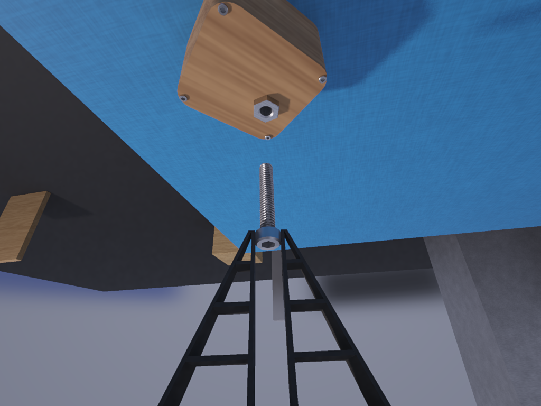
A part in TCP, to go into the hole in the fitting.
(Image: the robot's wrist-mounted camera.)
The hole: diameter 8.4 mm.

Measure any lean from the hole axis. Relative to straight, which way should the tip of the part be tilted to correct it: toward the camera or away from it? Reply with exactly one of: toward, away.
toward
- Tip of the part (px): [266, 167]
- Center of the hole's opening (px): [266, 112]
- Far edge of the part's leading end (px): [266, 171]
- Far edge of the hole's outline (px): [266, 117]
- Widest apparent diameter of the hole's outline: 12 px
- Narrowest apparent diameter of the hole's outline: 10 px
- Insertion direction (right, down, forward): [-0.03, -0.89, 0.46]
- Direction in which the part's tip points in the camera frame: [-0.04, -0.79, 0.61]
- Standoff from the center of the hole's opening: 46.8 mm
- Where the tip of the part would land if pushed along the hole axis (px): [265, 111]
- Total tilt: 10°
